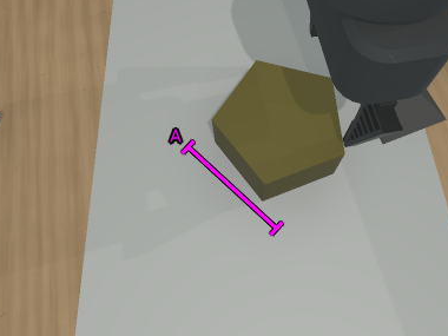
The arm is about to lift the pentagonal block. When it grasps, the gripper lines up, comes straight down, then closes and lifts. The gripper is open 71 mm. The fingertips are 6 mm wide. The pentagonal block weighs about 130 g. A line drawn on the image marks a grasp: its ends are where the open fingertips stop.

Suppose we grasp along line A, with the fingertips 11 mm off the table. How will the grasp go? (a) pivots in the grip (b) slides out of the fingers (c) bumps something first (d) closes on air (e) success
d
